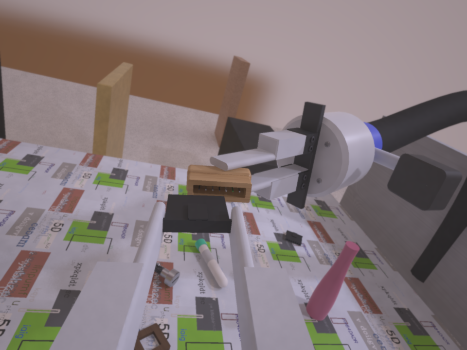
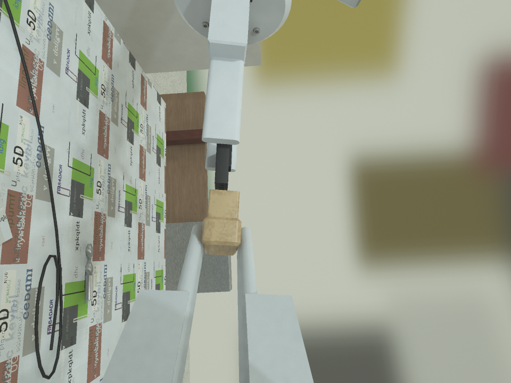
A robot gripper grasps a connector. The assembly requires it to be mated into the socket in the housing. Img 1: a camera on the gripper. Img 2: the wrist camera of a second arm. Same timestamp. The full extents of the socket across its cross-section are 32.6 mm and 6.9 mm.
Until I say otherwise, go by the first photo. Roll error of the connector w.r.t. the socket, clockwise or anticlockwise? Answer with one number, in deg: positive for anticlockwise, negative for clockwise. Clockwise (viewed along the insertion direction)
0
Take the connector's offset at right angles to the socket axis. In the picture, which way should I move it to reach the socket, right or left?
right
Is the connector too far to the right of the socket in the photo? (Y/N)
N
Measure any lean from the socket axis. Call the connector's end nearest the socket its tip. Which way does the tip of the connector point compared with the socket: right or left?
Left
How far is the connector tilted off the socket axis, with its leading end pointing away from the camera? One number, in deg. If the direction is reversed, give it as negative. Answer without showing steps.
-2
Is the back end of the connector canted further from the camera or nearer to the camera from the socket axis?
Further
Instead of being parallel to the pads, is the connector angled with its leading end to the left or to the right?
Left
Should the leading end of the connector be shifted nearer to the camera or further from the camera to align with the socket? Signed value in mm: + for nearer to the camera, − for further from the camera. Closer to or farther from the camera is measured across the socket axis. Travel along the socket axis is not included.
1.0
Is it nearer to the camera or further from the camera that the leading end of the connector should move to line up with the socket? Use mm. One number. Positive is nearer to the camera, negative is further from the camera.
1.0
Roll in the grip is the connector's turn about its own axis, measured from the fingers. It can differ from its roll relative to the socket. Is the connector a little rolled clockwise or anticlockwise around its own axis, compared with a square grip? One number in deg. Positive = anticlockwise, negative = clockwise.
0
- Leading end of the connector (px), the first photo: [196, 200]
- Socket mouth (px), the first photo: [219, 191]
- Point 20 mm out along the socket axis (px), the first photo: [220, 206]
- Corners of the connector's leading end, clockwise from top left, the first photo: [168, 193], [224, 195], [223, 205], [167, 204]
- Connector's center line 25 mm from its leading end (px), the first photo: [197, 223]
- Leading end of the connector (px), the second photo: [221, 191]
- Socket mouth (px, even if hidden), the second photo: [223, 201]
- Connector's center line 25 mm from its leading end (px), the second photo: [223, 148]
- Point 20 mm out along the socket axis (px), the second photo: [226, 164]
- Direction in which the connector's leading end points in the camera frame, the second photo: [-0.02, 0.97, -0.24]
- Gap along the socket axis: 9.7 mm
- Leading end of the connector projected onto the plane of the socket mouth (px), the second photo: [220, 208]
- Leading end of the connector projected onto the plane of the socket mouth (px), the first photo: [197, 192]
